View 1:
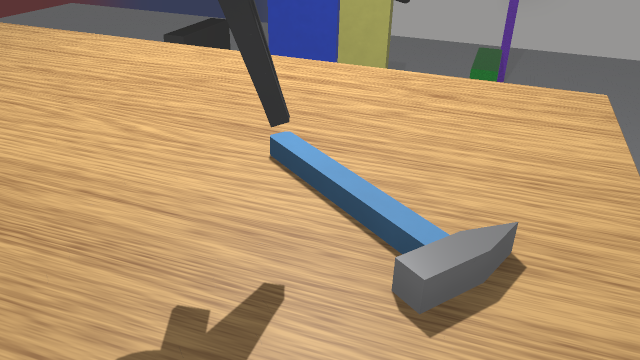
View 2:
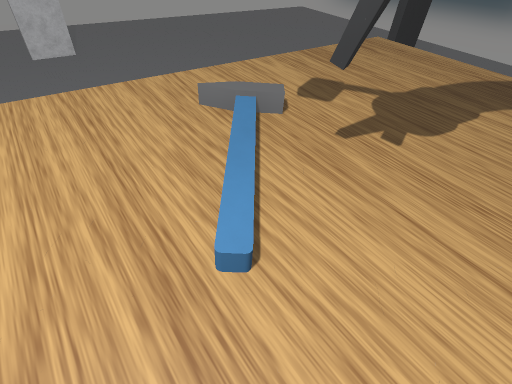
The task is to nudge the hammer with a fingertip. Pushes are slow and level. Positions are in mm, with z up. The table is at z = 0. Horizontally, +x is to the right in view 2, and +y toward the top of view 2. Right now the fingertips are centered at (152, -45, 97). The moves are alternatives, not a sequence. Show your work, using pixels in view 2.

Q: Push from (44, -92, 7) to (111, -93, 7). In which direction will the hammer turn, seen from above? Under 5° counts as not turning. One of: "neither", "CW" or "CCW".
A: Center of mass: (248, 102)
Path: (205, 178) to (280, 182)
Looking along the push, its line passes 144 mm right of the center of mass.
Pushing on the right turns it counterclockwise.
Answer: CCW

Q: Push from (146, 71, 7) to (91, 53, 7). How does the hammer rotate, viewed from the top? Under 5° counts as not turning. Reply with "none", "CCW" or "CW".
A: Center of mass: (248, 102)
Path: (299, 104) to (257, 108)
Looking along the push, its line passes 3 mm left of the center of mass.
That leaves almost no lever to turn it.
Answer: none

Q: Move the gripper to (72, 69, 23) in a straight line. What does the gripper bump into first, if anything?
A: Path of the gripper's tip: (339, 63) to (243, 90)
Height above the table: 97 mm to 23 mm
After 143 mm, a finger hits the hammer at (254, 90).
Answer: The hammer
